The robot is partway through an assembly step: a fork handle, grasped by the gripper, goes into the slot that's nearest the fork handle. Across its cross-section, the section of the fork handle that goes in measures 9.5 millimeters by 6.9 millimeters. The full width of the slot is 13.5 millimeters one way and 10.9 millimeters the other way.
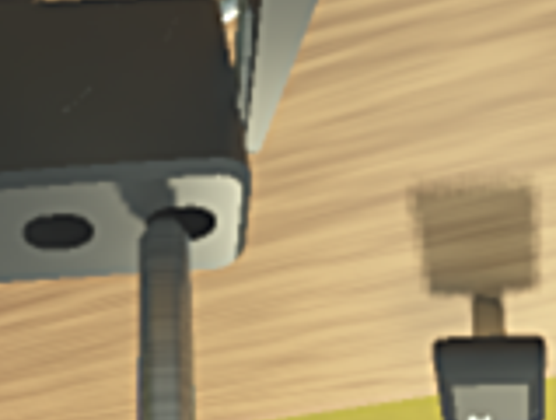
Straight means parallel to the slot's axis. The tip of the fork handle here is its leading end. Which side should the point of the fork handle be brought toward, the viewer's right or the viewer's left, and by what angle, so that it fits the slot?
The viewer's left, 3°
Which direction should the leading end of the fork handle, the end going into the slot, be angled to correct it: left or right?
left
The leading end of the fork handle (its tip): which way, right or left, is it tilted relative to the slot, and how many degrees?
Right, 3°
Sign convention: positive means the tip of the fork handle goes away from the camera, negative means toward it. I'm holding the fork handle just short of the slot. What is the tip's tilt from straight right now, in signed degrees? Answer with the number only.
5
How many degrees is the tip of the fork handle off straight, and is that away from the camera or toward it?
5°, away from the camera
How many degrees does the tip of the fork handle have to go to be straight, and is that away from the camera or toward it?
5°, toward the camera
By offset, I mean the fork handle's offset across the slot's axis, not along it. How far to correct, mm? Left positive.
-3.2 mm
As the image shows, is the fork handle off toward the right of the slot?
No
